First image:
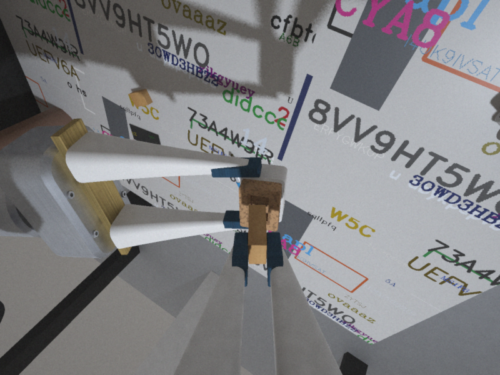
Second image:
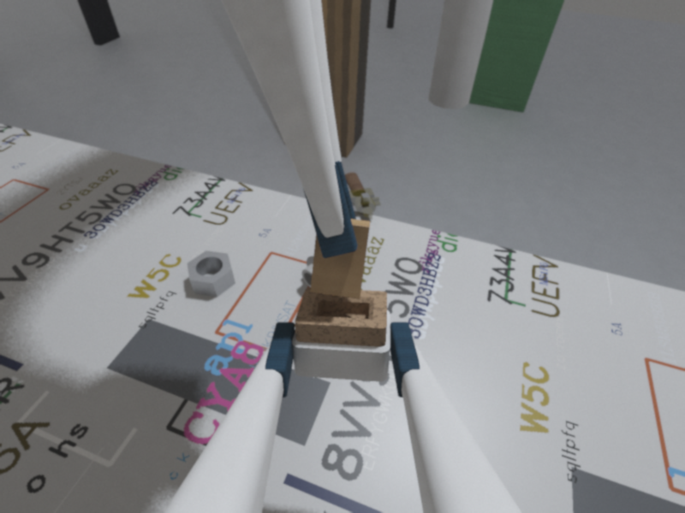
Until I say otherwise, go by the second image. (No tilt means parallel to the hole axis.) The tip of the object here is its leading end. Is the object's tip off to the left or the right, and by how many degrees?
The left, 7.0°
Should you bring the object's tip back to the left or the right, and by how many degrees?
The right, 7.0°
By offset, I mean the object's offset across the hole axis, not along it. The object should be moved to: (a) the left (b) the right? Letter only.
b
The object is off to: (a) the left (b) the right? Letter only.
a
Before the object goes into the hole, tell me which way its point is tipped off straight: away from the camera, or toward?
Toward
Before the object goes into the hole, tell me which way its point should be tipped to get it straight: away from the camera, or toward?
Away
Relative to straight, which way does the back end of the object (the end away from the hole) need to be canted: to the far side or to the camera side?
Camera side
